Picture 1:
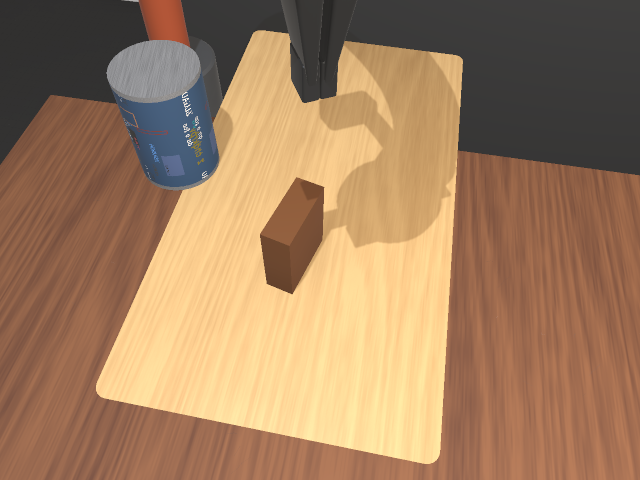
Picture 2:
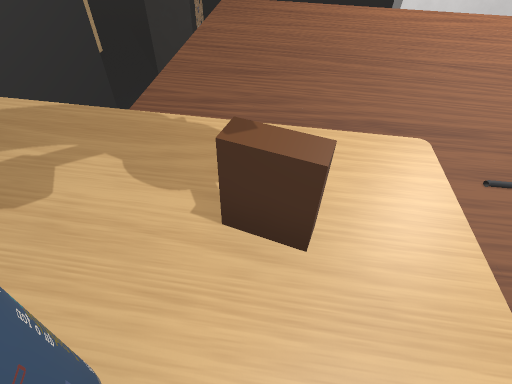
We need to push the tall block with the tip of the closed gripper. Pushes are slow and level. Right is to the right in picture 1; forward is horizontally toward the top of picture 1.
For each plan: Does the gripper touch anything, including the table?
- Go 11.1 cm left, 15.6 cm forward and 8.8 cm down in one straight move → No
